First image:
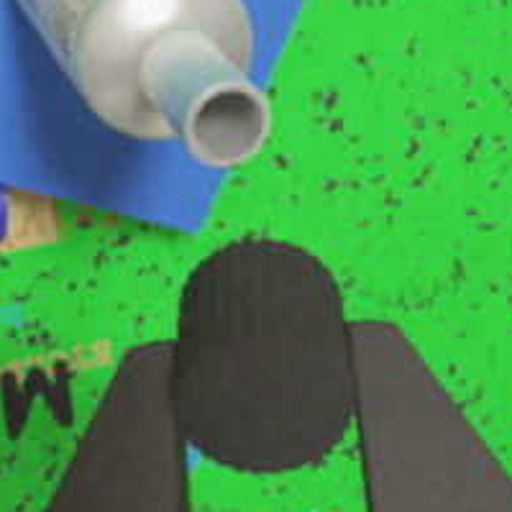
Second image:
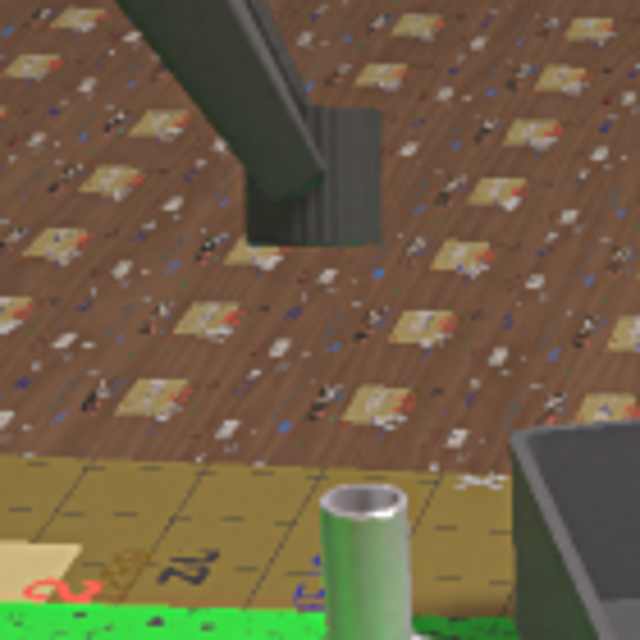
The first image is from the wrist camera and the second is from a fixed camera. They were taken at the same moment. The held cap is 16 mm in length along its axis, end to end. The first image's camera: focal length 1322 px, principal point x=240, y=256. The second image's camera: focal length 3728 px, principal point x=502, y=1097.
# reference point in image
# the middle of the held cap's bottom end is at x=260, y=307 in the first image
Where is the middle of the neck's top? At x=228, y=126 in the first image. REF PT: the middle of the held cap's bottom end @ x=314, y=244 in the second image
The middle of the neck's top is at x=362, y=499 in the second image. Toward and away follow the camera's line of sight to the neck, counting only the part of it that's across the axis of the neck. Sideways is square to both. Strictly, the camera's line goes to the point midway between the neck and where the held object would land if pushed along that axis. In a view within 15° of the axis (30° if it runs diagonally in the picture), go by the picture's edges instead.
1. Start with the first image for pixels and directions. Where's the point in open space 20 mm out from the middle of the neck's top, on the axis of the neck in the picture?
x=291, y=197

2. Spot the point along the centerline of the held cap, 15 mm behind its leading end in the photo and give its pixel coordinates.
x=265, y=398

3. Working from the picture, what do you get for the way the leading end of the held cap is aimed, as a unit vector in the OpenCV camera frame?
[-0.02, -0.53, 0.85]

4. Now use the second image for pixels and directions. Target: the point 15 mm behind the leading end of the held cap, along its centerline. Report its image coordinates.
x=312, y=120

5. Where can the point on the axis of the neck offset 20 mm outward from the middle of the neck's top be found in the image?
x=355, y=347

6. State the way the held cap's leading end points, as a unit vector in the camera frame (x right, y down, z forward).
[0.01, 0.98, 0.20]

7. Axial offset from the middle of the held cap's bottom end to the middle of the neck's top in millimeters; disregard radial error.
30.3 mm

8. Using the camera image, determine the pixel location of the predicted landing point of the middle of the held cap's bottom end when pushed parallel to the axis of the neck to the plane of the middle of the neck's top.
x=326, y=475

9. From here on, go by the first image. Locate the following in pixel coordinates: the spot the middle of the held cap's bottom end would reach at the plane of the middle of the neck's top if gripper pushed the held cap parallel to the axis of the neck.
x=170, y=182

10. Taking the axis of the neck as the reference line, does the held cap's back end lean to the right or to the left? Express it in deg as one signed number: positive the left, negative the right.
17

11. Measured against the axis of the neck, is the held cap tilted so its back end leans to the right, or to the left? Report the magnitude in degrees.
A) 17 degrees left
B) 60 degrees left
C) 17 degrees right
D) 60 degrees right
A

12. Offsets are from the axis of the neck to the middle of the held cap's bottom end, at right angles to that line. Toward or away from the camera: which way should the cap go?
Toward the camera

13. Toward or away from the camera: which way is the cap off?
Away from the camera

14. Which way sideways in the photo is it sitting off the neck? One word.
left

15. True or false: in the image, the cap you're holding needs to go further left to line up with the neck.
False

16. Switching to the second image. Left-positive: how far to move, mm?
-4.5 mm

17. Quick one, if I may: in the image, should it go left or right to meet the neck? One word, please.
right

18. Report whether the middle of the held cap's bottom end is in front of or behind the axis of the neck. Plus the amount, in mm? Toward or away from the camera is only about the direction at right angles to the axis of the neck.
Behind, 8.8 mm

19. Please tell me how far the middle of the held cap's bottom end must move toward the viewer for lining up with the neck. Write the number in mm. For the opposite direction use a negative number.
8.8
